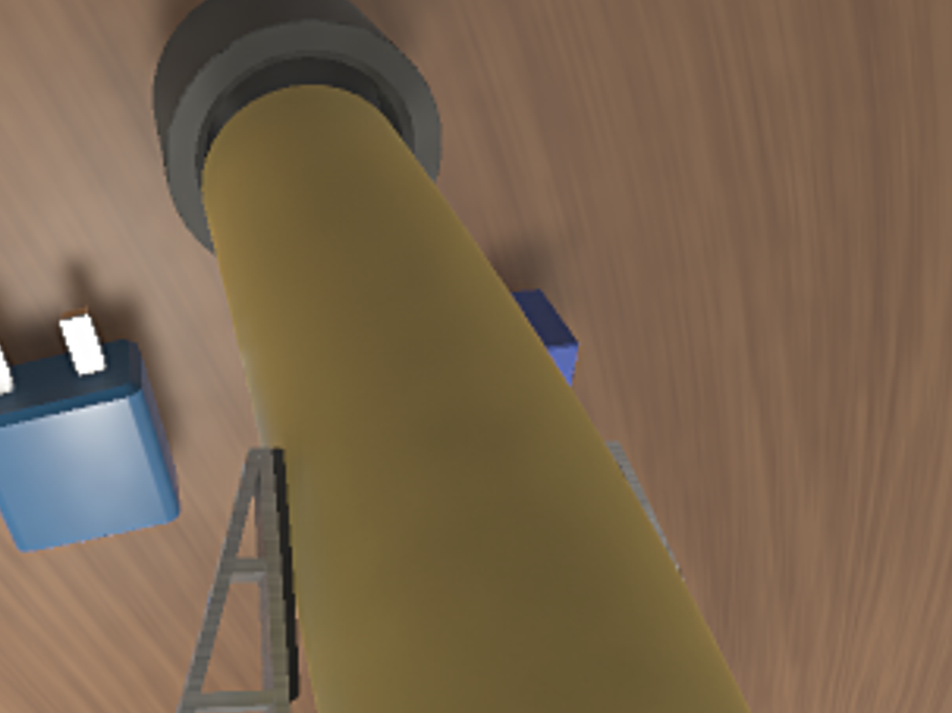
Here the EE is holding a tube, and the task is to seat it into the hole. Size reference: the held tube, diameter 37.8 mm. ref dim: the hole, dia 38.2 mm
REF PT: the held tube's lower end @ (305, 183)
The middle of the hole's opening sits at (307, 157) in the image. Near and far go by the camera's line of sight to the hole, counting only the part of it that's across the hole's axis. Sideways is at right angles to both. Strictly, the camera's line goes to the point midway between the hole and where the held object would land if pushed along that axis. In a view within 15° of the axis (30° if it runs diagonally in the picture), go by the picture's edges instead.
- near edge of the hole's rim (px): (263, 72)
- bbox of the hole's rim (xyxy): [206, 60, 405, 247]
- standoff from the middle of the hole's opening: 0.76 cm
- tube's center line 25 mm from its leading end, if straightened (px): (336, 248)
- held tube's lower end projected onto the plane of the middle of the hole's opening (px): (297, 167)
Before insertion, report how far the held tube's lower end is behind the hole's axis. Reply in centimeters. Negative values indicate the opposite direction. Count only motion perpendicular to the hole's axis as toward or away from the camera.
0.08
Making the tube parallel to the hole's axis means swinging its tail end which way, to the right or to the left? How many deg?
0 degrees
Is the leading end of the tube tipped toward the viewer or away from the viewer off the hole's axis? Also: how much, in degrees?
0 degrees
